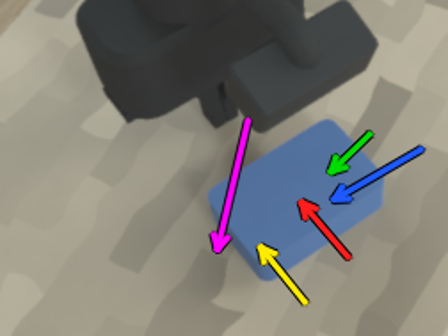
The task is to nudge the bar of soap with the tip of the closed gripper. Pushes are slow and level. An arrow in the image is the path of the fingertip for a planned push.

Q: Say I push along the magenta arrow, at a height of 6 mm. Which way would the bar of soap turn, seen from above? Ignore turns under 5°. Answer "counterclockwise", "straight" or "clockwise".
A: counterclockwise
